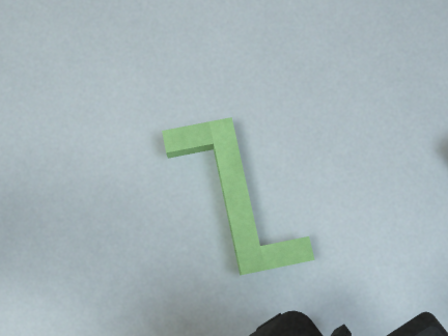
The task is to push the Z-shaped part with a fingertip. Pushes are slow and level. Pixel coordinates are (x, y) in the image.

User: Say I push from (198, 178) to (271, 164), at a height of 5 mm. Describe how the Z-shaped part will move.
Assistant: It slides, and turns clockwise by about 35° (seen from above).

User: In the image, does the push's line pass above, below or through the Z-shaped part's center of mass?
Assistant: Above it

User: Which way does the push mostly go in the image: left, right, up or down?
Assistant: right
